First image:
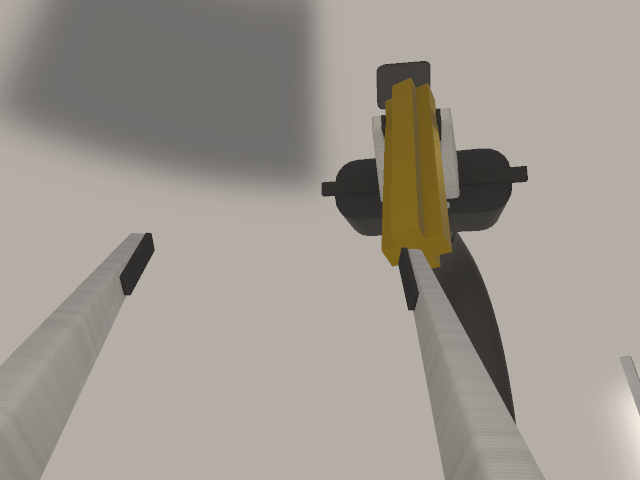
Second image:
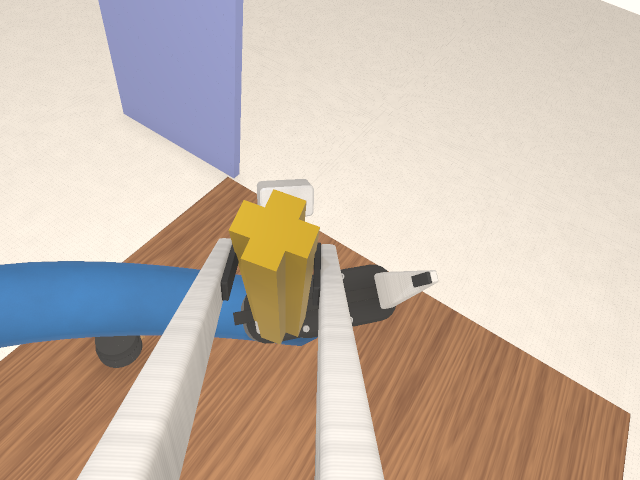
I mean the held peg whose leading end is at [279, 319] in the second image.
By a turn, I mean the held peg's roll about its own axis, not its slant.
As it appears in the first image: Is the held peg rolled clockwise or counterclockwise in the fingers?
counterclockwise
